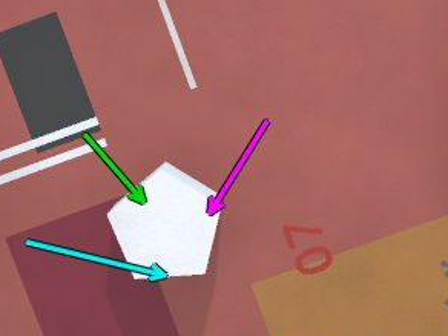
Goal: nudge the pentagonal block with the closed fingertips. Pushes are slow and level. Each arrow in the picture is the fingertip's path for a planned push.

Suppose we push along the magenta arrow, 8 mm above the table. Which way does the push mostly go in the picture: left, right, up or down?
down

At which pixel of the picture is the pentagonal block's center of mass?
(168, 223)

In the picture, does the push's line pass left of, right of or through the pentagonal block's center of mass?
Right of it

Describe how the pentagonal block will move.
It slides, and turns clockwise by about 20° (seen from above).
